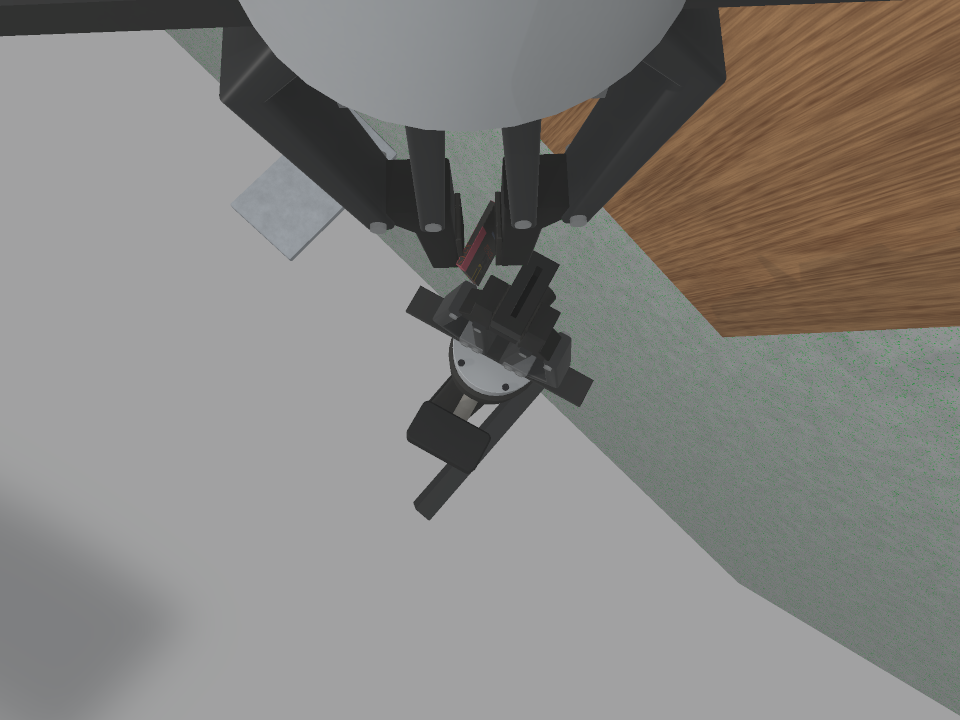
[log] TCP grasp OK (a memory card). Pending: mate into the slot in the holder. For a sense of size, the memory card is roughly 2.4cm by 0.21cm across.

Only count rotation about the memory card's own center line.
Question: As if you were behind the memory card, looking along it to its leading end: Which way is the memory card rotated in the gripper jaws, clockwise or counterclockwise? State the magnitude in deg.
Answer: 31 deg clockwise
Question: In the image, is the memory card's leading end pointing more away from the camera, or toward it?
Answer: away
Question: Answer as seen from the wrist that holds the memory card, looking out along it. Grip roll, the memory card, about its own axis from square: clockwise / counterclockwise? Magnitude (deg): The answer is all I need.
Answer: 31 deg clockwise
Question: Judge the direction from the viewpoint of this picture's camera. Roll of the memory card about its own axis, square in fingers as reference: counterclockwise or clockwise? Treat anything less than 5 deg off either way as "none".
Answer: clockwise
